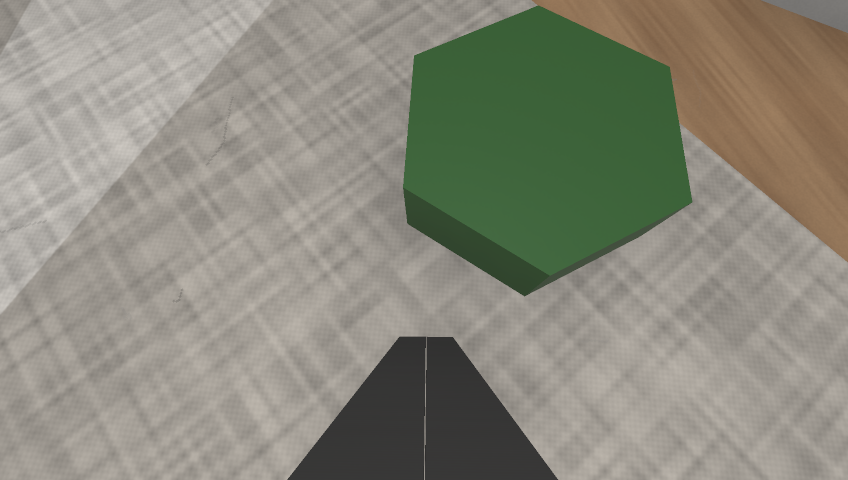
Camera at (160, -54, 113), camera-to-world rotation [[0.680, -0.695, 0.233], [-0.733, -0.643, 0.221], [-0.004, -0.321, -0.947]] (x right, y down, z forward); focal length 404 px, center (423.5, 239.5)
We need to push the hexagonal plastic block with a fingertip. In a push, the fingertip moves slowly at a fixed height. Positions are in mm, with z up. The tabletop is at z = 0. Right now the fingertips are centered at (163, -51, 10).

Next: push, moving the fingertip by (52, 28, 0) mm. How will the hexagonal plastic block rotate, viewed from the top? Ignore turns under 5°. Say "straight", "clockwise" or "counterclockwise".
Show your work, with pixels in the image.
The push goes from (426, 356) to (476, 151).
In the image, it goes mostly up.
The center of mass is at (531, 149). Projected to the push's height, it's at (529, 153).
The push's line passes left of the center of mass.
Pushing up, left of the center of mass, turns it clockwise.
Answer: clockwise
